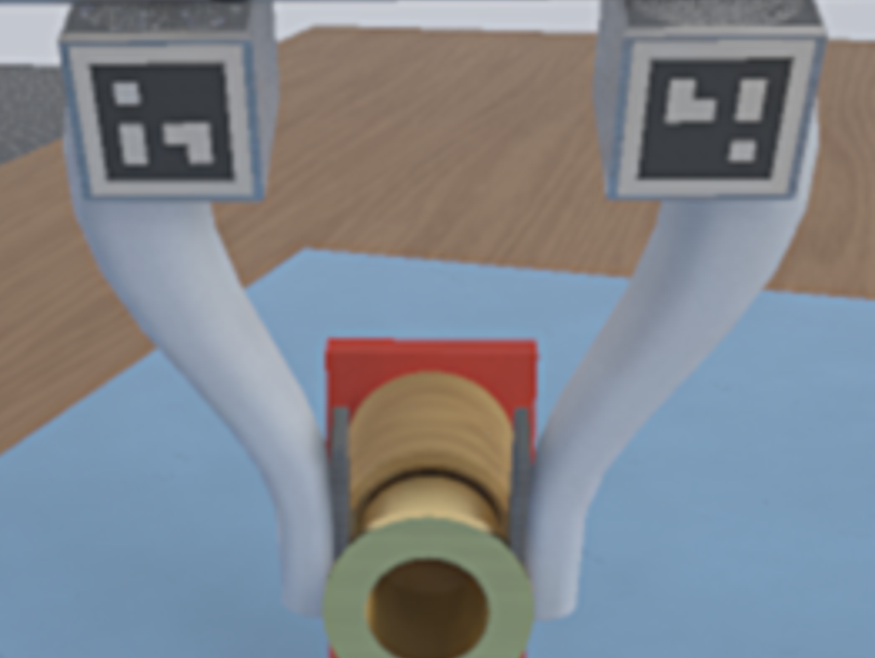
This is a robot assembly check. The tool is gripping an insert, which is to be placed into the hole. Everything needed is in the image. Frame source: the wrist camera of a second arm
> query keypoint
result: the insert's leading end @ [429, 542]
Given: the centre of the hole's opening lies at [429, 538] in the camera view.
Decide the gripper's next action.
It's lined up and straight, so push it straight in.
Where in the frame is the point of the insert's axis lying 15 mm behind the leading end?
[428, 596]
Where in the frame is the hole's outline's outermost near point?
[429, 471]
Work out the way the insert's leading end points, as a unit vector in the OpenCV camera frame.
[0.07, -0.42, 0.90]
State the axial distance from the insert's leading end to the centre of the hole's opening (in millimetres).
1.3 mm
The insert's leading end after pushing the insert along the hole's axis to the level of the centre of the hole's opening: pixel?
[429, 538]
